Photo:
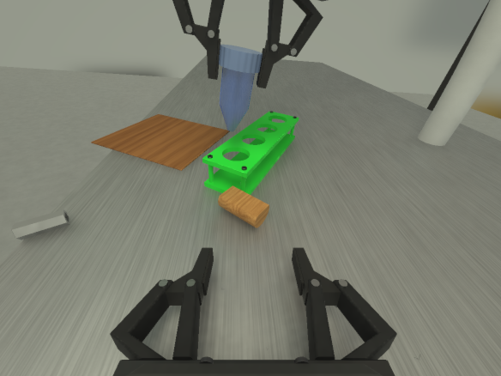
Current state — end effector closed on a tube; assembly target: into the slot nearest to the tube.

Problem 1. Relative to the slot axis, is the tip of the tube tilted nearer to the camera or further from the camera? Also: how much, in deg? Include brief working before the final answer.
If it were straight, the tube would be seen about 67° from end-on
It's seen about 66° from end-on
Its top leans 67 - 66 = 1° nearer to the camera, so its tip points further from the camera
Answer: Further, 1°
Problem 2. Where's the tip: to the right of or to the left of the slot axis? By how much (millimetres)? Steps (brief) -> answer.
Tip at (230, 130), slot at (236, 153)
Gap along the axis ≈ 24.8 mm
Pushed straight in, it lands at (230, 152)
Its miss has a component of 5.6 px to the left
Scale that way ≈ 0.96 px/mm
Offset = 5.6 / 0.96 = 5.8 mm
Answer: Left, 5.8 mm
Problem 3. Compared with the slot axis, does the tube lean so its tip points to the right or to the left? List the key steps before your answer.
Tip at (230, 130)
50 mm back along its center line: (238, 74)
If it were straight, that would be at (231, 73)
The difference has a component of 6.7 px to the right
At about 1.21 px/mm, that's 6.7 / 1.21 = 5.5 mm
Its top leans asin(5.5 / 50) = 6° that way, so its tip points to the left
Answer: Left
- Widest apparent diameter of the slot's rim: 28 px
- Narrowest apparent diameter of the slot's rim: 14 px
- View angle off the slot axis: 60°
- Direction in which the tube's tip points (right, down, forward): [-0.18, 0.78, 0.59]
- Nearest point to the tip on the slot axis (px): (236, 131)
